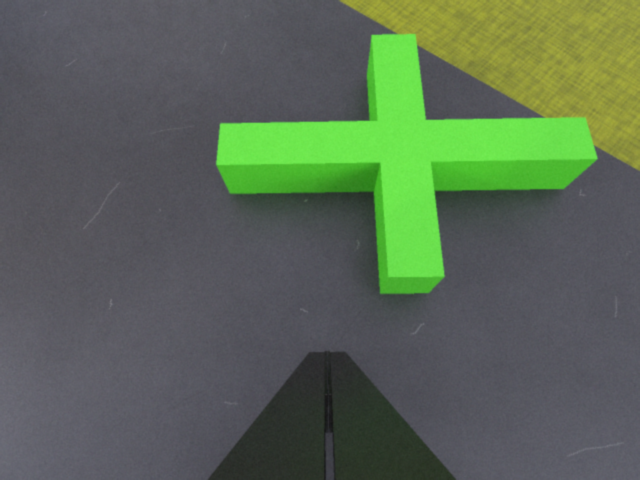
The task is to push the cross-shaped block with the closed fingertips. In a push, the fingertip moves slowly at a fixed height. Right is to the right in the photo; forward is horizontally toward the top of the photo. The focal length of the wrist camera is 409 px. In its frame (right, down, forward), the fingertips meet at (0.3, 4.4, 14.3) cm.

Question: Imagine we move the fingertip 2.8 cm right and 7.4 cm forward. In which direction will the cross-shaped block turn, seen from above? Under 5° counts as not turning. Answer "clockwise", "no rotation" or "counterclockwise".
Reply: counterclockwise

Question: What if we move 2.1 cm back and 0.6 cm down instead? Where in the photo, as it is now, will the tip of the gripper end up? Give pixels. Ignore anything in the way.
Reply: (328, 431)
